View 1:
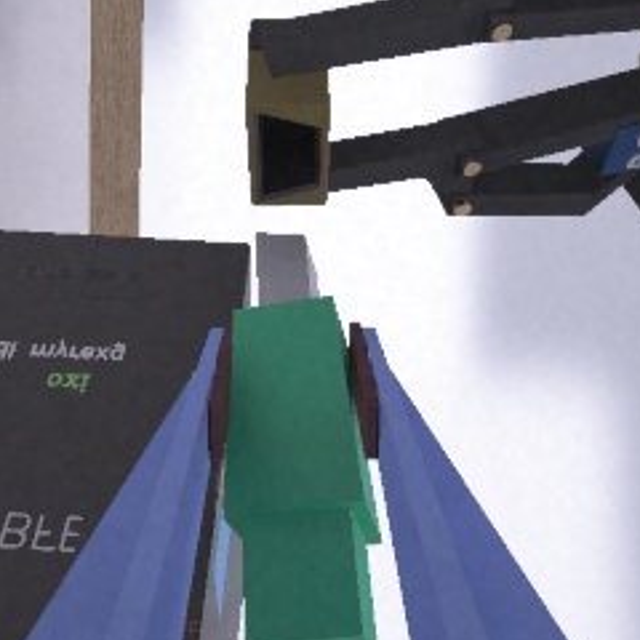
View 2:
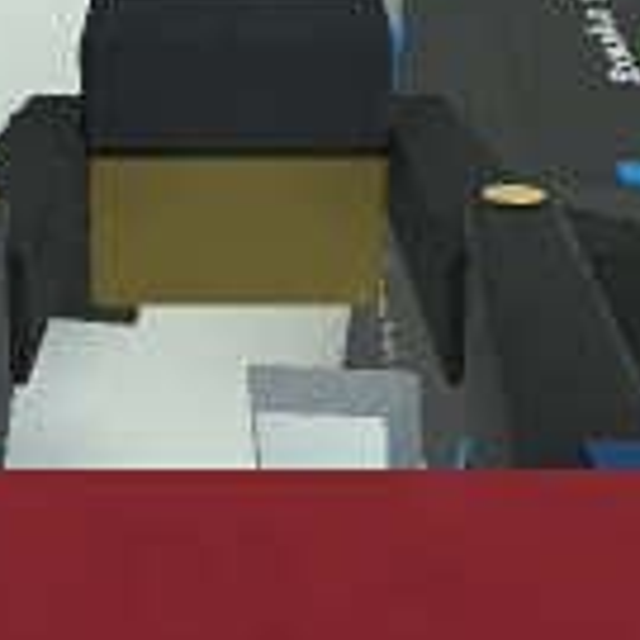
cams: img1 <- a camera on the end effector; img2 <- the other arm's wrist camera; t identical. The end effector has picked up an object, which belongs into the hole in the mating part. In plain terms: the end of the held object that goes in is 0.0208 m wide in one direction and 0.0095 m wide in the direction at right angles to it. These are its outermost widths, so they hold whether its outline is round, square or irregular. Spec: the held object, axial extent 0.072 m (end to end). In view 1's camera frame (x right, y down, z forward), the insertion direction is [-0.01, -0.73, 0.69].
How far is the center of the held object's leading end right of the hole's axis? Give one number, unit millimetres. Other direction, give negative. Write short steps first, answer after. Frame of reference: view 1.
Tip at (288, 255), hole at (288, 159)
Gap along the axis ≈ 17.8 mm
Pushed straight in, it lands at (288, 192)
Its miss has a component of 0.0 px right
Scale that way ≈ 4.63 px/mm
Offset = 0.0 / 4.63 = 0.0 mm
=> 0.0
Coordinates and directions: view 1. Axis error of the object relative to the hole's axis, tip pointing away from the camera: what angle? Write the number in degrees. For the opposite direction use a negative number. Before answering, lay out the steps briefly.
If it were straight, the object would be seen about 51° from end-on
It's seen about 56° from end-on
Its back end leans 56 - 51 = 5° away from the camera, so its tip points towards the camera
=> -5
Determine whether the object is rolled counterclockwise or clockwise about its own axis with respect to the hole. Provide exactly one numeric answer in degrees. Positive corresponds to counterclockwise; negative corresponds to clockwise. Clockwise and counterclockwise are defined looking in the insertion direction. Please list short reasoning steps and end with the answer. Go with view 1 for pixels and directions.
Across its tip, its midline runs from (267, 259) to (310, 252)
Matched to the hole, that would run from (267, 256) to (310, 254)
So it's rolled about 11° counterclockwise
=> 11
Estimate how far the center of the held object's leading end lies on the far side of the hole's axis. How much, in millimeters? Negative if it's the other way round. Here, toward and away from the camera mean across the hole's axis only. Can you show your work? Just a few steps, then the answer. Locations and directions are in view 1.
View 1: tip at (288, 255), hole at (288, 159)
View 2: tip at (325, 390), hole at (237, 262)
Let g be the gap along the axis, d the offset away from view 1's camera, and s the offset to the right in view 1
s ≈ 0.0 mm
In view 1 it looks 19.8 mm out along the axis: 0.7 g + 0.71 d = 19.8
In view 2 it looks 10.2 mm across the axis (right is positive): 1.0 d + 0.01 s = 10.2
Solving: g = 17.9 mm, d = 10.2 mm
=> 10.2
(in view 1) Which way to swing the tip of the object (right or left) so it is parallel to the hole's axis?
Right
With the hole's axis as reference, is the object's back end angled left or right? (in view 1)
Right
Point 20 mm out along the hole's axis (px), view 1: (288, 231)
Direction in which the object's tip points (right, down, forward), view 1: [-0.06, -0.78, 0.62]
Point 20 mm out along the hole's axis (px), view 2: (237, 405)
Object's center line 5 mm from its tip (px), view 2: (327, 425)
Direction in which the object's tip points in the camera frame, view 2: [-0.09, -0.90, -0.43]
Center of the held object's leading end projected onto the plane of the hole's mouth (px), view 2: (330, 262)
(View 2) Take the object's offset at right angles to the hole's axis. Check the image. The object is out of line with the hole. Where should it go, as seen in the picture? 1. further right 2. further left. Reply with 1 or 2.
2
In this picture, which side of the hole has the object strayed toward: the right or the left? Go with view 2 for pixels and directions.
It has strayed toward the right.
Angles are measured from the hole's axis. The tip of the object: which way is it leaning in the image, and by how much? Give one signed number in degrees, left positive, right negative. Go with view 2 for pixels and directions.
5°
